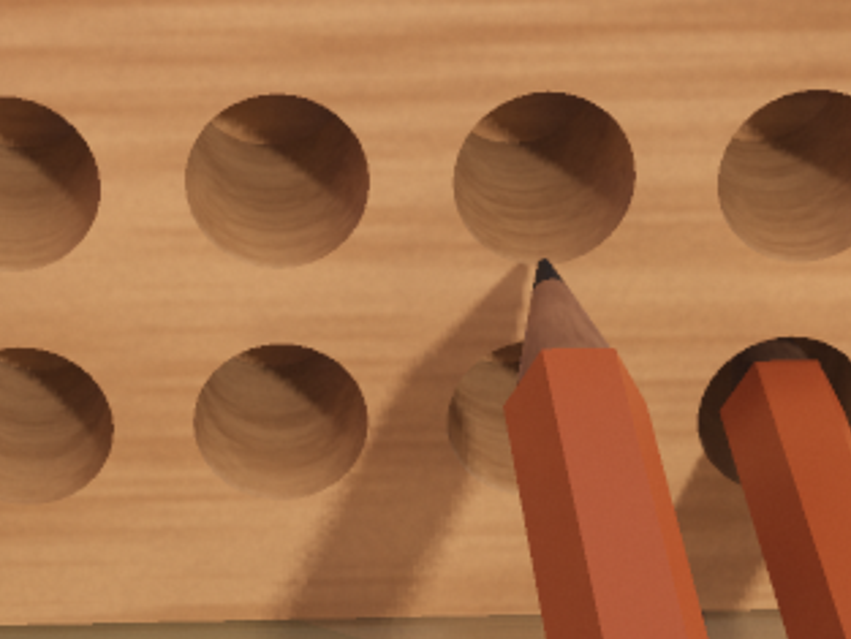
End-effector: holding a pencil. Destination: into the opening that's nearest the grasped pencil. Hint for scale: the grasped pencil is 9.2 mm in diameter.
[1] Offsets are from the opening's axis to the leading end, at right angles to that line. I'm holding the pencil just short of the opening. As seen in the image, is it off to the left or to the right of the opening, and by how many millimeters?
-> To the left, 1.3 mm
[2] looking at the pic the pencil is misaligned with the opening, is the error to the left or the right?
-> to the left
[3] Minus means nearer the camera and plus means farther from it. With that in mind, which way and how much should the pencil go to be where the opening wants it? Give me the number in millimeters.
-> -4.0 mm
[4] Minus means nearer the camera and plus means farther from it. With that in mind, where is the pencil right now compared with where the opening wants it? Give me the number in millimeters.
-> +4.0 mm
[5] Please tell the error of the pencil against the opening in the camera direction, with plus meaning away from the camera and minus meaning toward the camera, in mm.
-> +4.0 mm
